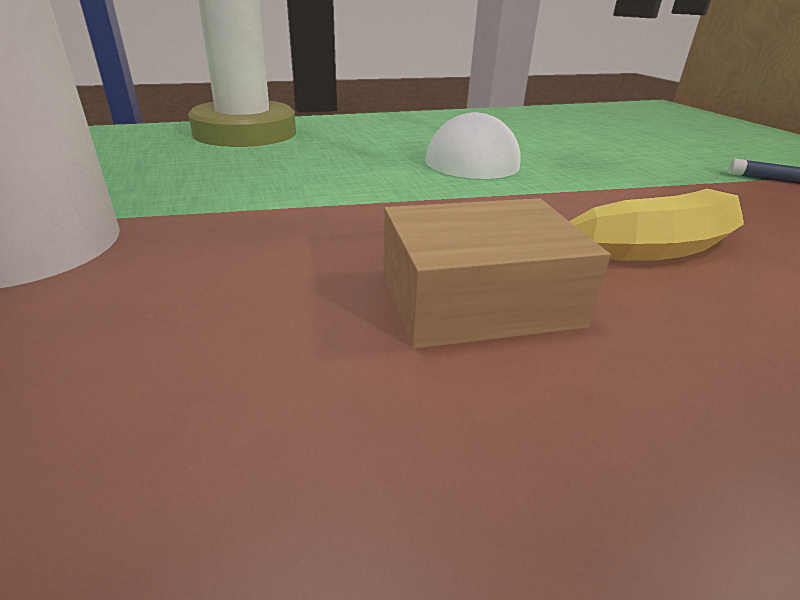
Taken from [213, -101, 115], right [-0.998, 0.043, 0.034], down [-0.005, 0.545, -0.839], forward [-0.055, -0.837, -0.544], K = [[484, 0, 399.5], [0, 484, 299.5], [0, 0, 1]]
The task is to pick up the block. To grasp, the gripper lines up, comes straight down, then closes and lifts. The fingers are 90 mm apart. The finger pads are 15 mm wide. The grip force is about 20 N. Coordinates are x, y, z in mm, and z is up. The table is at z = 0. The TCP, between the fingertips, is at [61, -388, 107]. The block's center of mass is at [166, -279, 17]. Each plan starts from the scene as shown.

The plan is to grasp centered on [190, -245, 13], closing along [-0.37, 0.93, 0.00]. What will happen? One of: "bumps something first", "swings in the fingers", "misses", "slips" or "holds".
bumps something first

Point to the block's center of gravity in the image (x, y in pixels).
[483, 265]

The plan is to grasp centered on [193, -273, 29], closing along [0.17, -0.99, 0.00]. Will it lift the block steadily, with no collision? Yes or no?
Yes

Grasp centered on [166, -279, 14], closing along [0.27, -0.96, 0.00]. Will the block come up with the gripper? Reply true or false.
true

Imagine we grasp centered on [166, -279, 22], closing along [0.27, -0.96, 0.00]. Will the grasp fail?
No.

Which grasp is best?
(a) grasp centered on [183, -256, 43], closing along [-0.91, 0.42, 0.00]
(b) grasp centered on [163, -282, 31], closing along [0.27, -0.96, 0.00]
(b)

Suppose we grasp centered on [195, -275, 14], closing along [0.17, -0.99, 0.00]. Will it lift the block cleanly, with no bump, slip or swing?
Yes

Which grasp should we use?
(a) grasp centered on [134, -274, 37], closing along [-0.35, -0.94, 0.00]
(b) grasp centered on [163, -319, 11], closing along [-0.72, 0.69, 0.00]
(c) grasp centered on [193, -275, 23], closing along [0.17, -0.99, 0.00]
(c)
